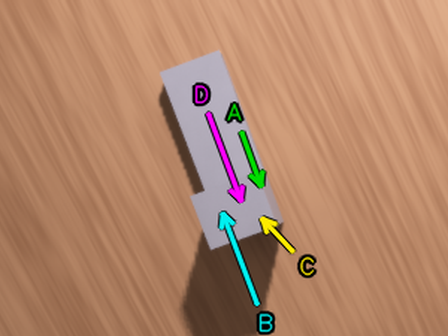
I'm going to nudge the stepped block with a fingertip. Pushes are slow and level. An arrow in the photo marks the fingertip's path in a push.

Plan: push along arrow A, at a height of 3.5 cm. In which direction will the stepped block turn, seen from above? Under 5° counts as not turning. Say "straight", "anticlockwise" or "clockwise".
clockwise
